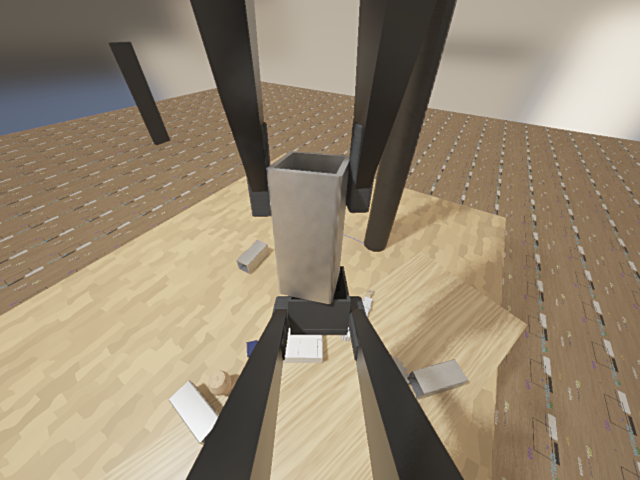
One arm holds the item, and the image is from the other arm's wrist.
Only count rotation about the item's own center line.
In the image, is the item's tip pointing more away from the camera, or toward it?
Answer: away
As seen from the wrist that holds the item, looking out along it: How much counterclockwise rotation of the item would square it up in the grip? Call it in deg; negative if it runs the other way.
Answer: 20.4
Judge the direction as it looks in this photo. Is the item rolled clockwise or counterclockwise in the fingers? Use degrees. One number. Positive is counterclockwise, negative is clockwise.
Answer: -20.4
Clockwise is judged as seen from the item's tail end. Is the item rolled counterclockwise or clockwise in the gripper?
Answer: clockwise
